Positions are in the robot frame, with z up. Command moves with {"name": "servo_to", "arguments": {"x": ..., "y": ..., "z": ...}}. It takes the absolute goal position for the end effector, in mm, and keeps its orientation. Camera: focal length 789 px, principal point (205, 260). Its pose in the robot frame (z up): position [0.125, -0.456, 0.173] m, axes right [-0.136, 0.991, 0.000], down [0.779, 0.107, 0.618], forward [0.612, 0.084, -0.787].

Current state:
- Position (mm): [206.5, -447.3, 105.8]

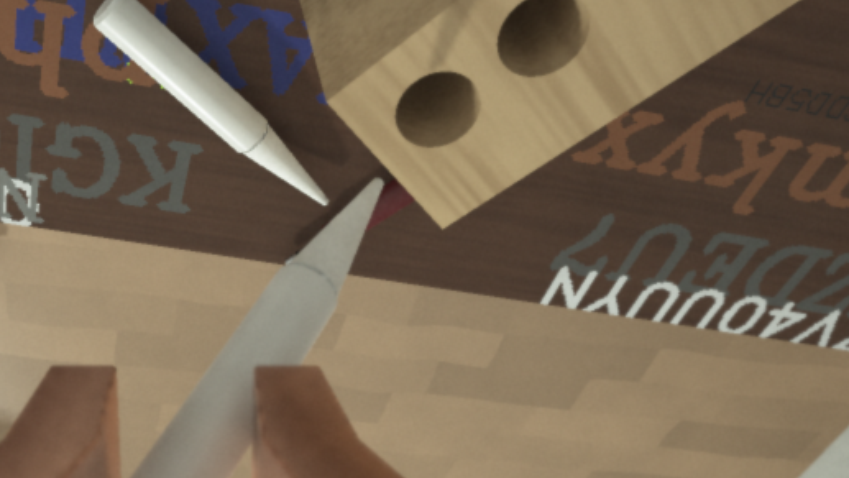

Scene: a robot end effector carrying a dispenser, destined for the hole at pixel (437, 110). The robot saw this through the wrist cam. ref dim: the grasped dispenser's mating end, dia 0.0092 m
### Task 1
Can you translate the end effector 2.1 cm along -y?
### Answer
{"name": "servo_to", "arguments": {"x": 206.5, "y": -468.3, "z": 105.8}}
